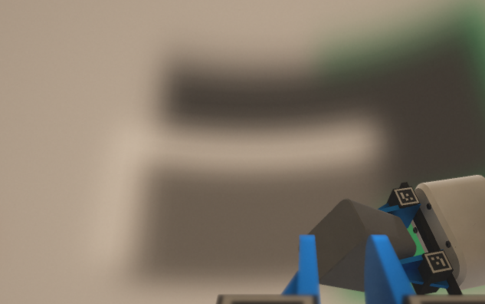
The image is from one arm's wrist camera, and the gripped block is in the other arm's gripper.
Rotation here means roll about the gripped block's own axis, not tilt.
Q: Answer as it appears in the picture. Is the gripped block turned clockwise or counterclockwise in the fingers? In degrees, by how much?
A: Counterclockwise, 6 degrees

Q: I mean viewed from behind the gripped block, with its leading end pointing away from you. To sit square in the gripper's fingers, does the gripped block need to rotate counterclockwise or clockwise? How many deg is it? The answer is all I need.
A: Counterclockwise, 6 degrees
